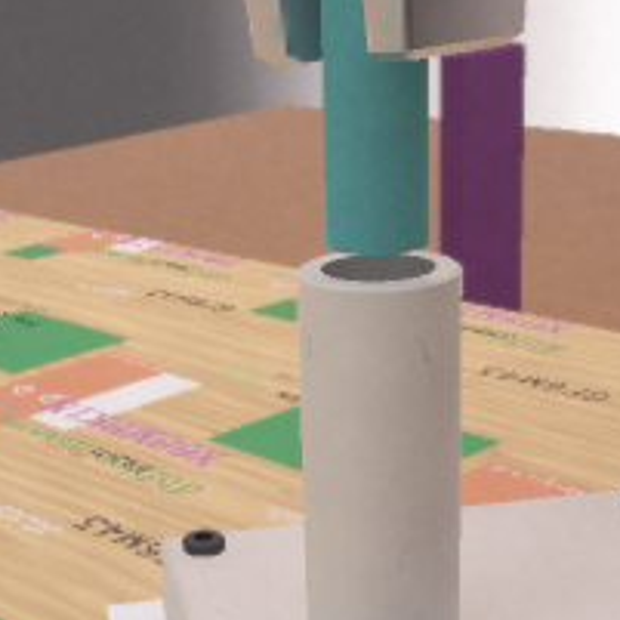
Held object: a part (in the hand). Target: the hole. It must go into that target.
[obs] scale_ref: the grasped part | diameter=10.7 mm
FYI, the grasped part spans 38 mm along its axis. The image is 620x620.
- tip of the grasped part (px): (377, 243)
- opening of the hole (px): (378, 267)
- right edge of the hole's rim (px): (436, 265)
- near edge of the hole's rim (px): (378, 281)
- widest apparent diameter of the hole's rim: 115 px
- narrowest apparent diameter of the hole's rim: 28 px
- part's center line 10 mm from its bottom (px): (376, 149)
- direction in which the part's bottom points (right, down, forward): [0.07, 0.94, 0.32]
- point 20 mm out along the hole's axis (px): (376, 76)
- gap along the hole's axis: 2.6 mm
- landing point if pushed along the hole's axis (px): (377, 267)
